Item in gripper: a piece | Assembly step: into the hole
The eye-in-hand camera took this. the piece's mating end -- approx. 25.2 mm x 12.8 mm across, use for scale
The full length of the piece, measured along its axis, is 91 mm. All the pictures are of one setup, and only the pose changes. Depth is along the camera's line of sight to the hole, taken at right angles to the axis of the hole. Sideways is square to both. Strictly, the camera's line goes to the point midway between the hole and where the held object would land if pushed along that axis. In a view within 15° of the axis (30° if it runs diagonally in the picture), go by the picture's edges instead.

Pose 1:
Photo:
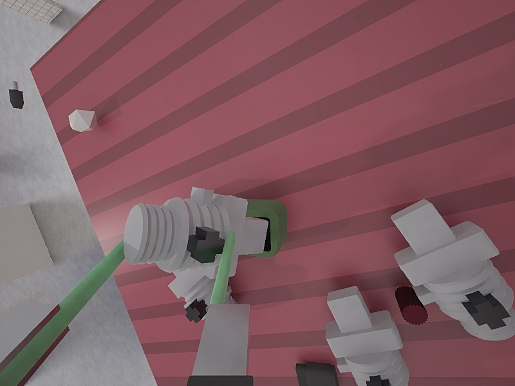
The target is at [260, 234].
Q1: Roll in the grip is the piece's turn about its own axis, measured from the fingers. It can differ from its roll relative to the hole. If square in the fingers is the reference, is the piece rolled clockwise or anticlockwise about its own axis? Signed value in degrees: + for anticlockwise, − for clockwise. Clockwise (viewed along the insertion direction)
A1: -14
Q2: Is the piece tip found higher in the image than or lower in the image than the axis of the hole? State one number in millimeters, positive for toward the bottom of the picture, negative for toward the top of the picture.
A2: -1.8
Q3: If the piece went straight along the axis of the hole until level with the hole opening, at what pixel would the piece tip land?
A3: [263, 232]

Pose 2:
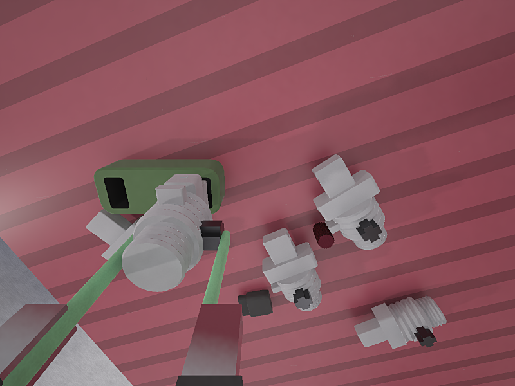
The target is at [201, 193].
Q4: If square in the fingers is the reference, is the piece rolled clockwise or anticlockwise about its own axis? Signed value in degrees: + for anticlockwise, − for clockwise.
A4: 0
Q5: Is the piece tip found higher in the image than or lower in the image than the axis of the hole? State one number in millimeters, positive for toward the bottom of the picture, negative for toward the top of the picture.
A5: 0.1
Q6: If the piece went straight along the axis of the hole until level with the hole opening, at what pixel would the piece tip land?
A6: [200, 193]

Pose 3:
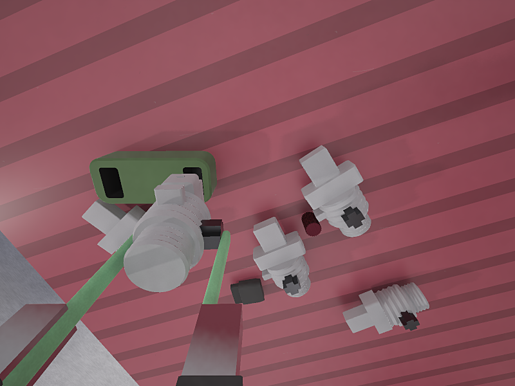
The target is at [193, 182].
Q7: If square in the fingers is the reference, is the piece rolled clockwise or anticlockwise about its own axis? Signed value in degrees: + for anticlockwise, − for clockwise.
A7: 0
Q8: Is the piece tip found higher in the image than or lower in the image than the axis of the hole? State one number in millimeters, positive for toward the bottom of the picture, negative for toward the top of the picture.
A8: 4.5
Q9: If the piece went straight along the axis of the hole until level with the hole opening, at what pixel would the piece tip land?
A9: [199, 187]

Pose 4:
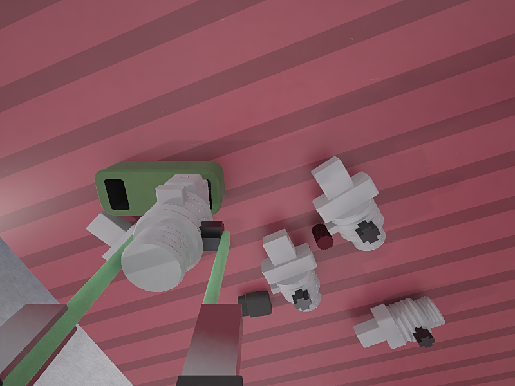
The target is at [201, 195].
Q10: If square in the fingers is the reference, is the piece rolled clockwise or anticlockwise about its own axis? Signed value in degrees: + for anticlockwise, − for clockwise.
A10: 0
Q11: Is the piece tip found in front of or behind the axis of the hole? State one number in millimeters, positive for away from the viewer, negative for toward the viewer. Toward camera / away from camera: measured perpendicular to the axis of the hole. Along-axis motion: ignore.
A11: -2.1
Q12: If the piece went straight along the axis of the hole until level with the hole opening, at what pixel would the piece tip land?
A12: [201, 192]

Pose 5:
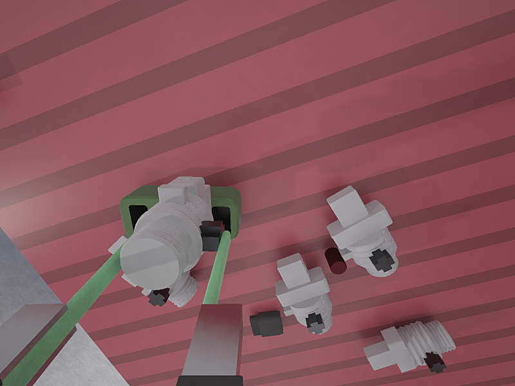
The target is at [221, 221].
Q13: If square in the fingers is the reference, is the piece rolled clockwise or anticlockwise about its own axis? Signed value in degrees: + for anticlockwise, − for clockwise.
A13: 0
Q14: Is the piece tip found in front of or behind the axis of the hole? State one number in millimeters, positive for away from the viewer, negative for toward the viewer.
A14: -13.5
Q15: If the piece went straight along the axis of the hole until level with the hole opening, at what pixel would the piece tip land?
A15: [204, 198]

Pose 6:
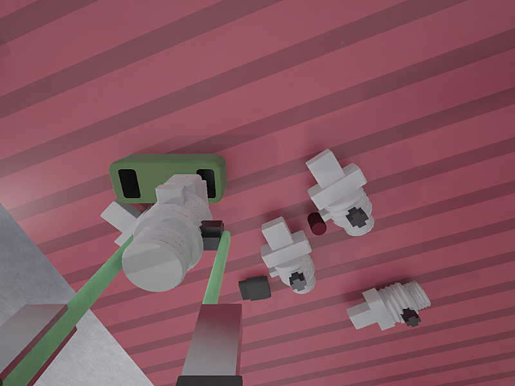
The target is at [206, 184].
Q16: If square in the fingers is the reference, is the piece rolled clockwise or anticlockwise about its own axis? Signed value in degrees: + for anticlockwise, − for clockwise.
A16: 0
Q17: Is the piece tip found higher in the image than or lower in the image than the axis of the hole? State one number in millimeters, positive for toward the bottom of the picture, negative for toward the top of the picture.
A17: 0.0
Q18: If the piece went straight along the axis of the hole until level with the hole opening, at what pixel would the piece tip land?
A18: [206, 184]

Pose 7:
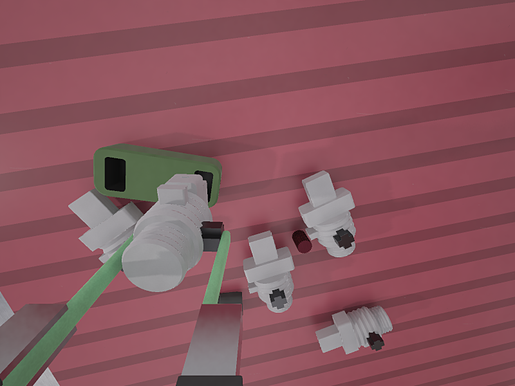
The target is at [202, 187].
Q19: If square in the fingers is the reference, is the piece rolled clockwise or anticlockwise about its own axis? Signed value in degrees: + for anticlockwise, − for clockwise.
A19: -2
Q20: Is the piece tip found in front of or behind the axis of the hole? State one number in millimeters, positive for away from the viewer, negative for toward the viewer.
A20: 2.0
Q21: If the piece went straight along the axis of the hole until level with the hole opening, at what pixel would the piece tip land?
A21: [202, 189]
